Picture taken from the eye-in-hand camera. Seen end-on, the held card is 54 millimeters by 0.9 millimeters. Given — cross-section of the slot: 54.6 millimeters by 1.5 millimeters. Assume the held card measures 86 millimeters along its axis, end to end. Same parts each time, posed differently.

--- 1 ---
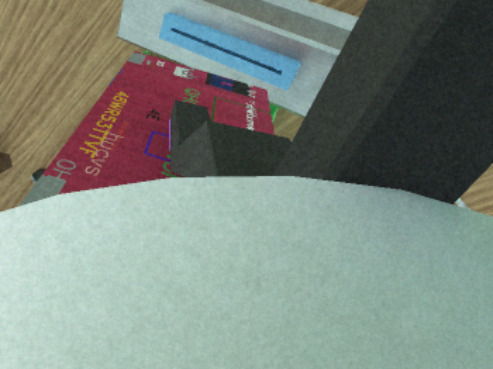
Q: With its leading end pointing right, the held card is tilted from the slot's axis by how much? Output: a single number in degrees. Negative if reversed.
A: -17
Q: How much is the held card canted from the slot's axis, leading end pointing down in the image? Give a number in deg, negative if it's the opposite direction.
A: -7
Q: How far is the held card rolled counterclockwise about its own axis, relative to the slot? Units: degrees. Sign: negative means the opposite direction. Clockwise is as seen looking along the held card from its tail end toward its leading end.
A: 0
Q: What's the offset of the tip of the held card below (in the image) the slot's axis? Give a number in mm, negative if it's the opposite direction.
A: +2.8
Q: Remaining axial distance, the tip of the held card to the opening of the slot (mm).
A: 26.4 mm

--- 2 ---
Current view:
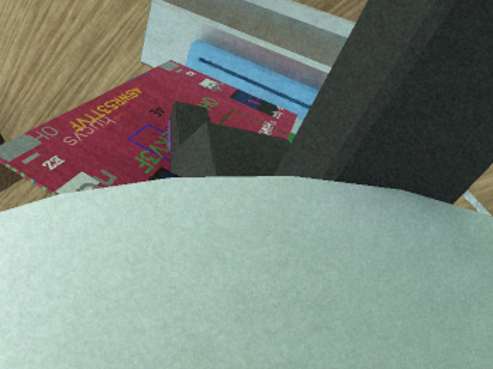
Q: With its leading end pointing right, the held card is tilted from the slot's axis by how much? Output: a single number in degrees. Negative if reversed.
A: -3
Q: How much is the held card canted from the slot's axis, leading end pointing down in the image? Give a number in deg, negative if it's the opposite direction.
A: +2
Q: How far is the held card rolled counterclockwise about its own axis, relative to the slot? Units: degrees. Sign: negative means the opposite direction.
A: 0
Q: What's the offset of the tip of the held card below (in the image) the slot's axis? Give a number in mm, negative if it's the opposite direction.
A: -2.1
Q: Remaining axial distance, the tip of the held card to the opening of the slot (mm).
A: 13.0 mm

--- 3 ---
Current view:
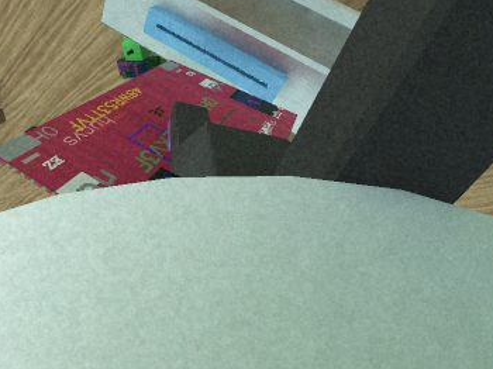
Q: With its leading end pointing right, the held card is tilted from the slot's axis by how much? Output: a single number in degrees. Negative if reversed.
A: -2
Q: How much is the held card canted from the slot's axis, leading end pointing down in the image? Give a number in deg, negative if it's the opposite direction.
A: +8
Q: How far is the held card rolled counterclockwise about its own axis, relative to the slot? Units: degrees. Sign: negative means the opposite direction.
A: +7
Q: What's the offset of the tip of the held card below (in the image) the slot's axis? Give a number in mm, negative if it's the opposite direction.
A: +5.6
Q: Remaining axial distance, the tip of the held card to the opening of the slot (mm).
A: 12.4 mm

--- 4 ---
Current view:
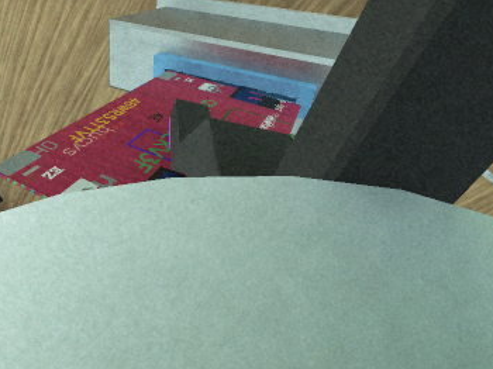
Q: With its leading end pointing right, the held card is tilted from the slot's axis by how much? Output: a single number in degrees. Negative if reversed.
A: 0
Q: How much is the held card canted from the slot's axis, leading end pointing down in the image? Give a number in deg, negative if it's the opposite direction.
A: 0
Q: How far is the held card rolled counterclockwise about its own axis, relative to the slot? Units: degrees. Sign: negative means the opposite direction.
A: -2
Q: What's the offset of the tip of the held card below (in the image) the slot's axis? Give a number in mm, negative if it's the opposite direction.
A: +0.2
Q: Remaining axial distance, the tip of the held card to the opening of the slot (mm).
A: 1.6 mm
